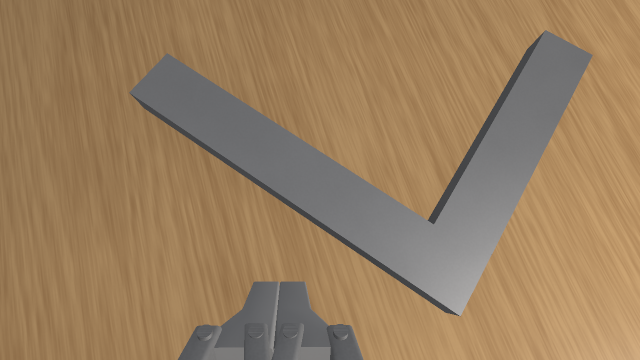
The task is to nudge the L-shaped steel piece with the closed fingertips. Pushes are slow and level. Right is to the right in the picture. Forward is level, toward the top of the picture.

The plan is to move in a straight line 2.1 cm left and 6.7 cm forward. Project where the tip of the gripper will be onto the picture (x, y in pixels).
(237, 135)

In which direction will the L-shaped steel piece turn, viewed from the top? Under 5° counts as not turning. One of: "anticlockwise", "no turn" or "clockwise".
clockwise

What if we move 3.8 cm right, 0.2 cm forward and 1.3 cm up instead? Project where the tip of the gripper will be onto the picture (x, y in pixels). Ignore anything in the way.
(388, 296)

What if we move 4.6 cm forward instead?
(284, 182)
